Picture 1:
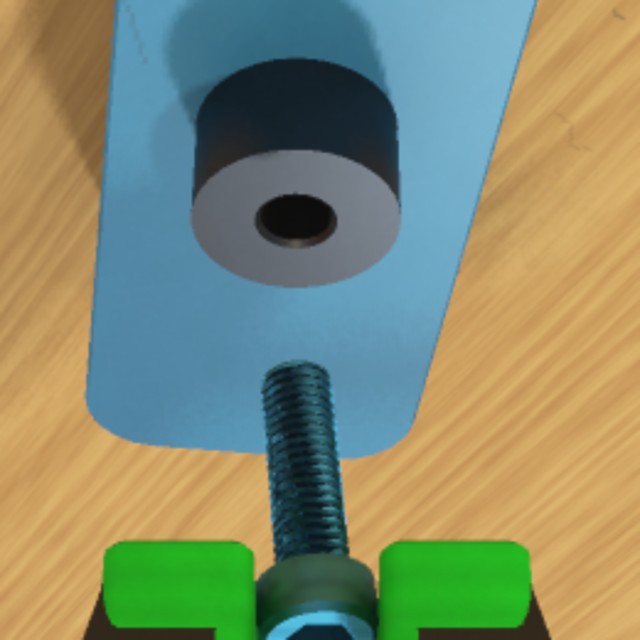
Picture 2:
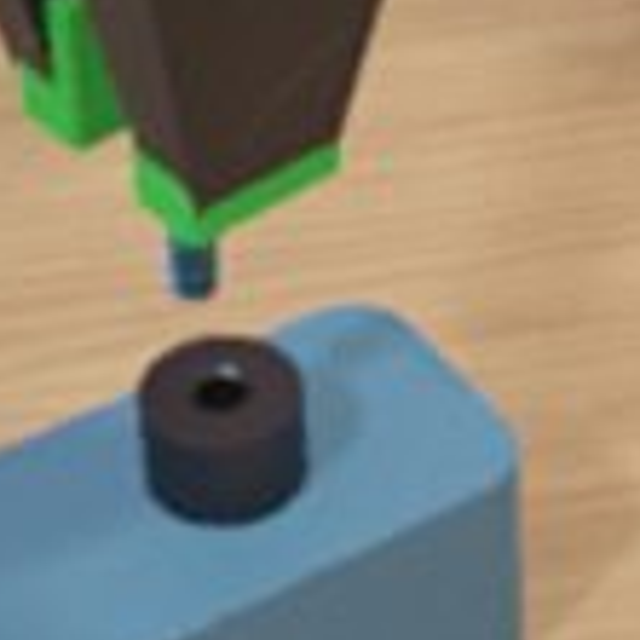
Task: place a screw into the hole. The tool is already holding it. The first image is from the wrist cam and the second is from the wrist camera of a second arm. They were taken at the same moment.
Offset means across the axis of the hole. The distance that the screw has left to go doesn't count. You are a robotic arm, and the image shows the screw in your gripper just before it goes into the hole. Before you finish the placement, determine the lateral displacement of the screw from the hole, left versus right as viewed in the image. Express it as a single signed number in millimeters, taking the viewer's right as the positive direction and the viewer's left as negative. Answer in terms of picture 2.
-1.6 mm

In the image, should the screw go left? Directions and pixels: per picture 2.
No

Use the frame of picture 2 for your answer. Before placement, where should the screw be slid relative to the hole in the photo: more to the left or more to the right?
It should be slid more to the right.

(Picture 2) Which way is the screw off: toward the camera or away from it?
Toward the camera, 1.2 mm.

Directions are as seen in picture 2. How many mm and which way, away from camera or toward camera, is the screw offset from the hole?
1.2 mm toward the camera.
